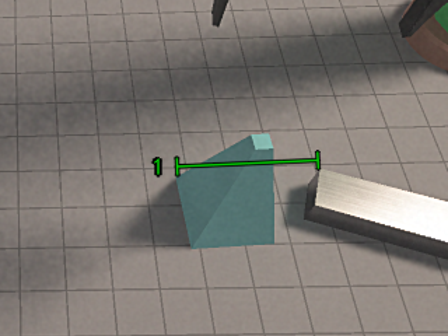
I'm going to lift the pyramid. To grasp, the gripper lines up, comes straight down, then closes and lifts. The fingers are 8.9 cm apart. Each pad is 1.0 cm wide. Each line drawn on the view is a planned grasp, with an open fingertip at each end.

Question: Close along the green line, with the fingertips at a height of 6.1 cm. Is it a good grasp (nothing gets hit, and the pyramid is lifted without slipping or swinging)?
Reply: Yes.
